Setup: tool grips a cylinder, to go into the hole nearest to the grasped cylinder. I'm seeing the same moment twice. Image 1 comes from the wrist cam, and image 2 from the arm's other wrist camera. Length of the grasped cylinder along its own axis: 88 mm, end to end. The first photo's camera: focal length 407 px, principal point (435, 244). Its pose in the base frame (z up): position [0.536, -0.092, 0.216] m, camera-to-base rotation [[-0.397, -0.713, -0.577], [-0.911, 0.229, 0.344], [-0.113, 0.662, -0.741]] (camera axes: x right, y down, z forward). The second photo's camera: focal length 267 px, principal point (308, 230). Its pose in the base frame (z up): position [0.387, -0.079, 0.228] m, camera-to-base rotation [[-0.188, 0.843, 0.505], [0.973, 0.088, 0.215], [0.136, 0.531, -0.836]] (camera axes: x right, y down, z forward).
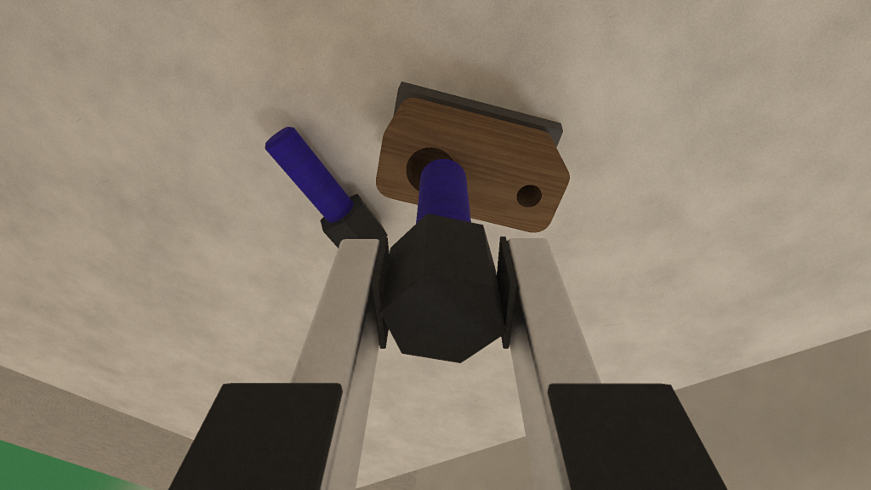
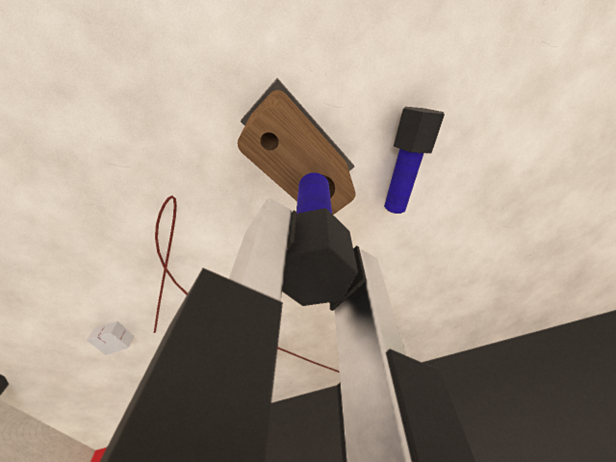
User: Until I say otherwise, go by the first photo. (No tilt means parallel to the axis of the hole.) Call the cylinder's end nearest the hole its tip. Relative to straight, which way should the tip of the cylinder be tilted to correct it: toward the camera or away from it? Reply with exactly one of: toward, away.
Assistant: away
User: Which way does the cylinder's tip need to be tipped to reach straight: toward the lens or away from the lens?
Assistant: Away from the lens, by 2°.
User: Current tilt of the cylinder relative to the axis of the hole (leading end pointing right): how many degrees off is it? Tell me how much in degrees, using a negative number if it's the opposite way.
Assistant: -4
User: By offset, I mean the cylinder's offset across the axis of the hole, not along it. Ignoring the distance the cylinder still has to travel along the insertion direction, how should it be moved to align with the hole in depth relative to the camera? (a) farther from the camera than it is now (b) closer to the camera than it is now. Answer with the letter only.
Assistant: b
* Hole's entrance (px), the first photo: (431, 171)
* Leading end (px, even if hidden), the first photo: (443, 178)
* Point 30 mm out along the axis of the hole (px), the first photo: (424, 201)
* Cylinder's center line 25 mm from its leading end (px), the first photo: (443, 206)
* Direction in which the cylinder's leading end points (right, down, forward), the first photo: [0.01, -0.57, 0.82]
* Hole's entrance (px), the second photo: (318, 189)
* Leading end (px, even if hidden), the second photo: (313, 185)
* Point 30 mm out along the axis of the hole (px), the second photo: (321, 214)
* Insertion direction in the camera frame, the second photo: [-0.02, -0.63, 0.78]
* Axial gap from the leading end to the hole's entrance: 3 mm
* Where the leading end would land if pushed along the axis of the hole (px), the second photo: (313, 183)
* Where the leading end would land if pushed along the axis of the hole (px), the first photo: (443, 175)
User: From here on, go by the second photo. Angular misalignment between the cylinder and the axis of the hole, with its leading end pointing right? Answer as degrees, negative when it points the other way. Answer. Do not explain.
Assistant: 1
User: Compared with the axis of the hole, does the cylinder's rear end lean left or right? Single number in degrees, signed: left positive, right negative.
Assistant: 1
